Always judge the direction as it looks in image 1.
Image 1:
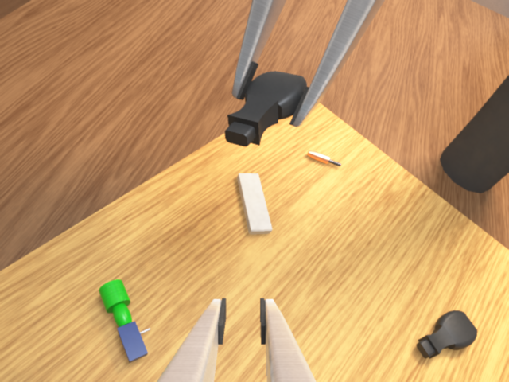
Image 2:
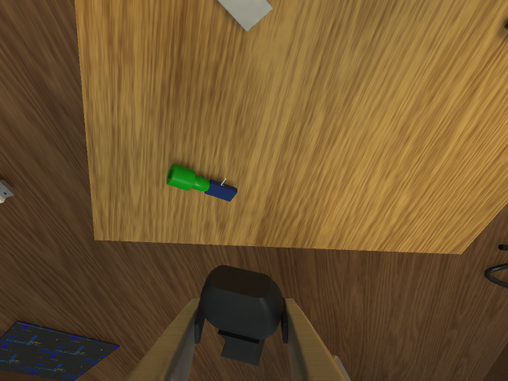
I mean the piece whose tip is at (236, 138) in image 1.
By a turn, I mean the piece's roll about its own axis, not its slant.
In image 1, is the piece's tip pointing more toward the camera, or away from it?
toward
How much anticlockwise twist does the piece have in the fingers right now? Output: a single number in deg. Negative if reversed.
+15
